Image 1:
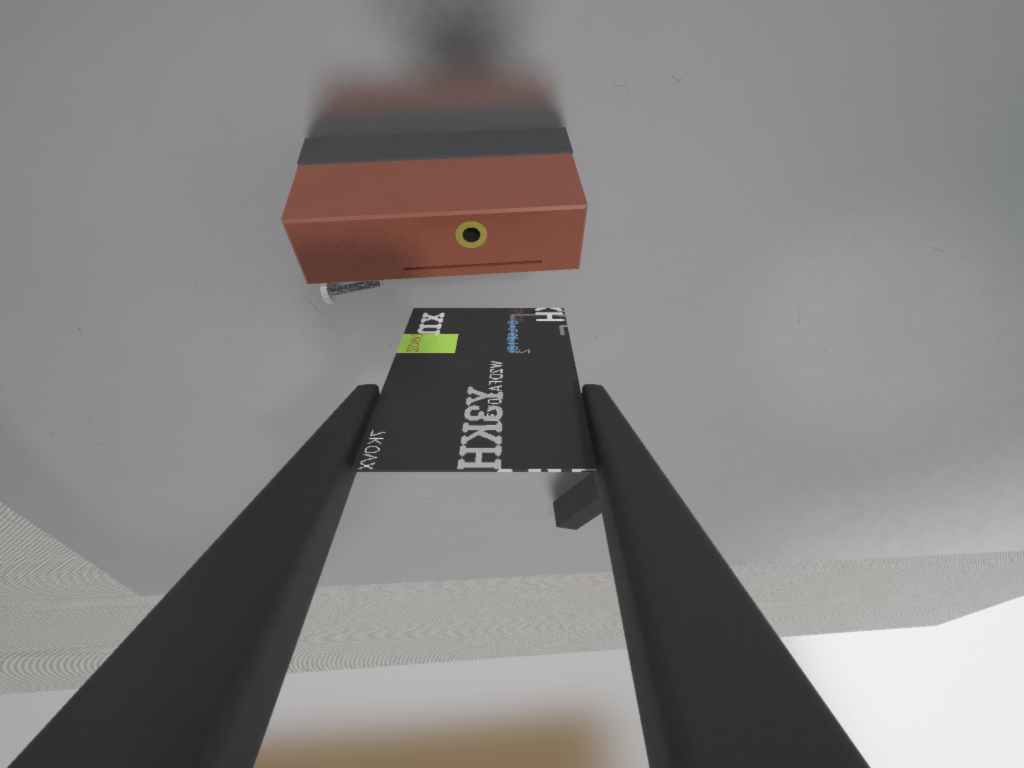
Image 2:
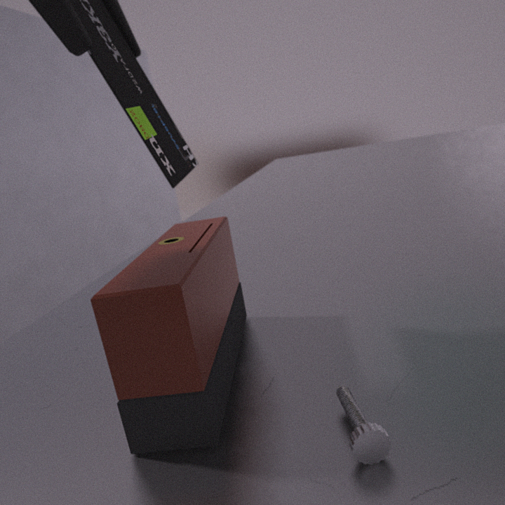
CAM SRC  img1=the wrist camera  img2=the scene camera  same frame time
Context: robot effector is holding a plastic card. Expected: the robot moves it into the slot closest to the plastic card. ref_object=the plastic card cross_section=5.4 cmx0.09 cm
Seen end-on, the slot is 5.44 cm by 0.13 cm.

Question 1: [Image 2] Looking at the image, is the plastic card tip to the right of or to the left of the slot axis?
Left

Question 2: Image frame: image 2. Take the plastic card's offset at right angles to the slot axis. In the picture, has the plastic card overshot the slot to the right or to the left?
It has overshot to the left.

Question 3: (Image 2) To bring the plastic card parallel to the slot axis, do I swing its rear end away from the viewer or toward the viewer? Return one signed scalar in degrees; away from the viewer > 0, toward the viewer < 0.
0

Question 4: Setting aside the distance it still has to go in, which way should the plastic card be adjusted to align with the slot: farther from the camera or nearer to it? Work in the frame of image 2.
Nearer

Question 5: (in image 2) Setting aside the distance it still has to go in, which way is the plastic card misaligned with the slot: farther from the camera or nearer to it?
Farther

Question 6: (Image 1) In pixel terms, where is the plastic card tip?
(488, 309)

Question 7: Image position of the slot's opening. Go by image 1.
(473, 265)

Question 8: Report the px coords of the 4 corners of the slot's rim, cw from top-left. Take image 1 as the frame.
(406, 267), (539, 260), (539, 263), (407, 270)

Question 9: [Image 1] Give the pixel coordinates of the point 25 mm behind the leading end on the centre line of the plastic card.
(485, 341)

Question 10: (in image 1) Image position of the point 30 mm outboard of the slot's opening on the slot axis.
(476, 319)

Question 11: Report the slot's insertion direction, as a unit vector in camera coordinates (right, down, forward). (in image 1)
[-0.09, -0.78, 0.61]

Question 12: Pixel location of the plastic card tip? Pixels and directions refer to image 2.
(187, 174)

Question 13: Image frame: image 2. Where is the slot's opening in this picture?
(202, 236)

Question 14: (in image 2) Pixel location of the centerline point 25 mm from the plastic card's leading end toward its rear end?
(156, 123)

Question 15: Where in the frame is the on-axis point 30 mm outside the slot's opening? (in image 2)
(188, 169)

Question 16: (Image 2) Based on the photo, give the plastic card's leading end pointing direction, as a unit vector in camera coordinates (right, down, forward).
[0.49, 0.83, 0.28]

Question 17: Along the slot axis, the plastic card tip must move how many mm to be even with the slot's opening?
27.4 mm

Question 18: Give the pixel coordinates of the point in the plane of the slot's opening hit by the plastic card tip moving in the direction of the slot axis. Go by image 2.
(199, 234)

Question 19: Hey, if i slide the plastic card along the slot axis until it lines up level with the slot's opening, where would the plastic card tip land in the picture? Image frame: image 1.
(484, 260)

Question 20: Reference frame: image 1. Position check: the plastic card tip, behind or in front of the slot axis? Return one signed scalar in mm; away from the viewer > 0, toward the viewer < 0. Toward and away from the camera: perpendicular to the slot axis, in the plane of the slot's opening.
-2.1
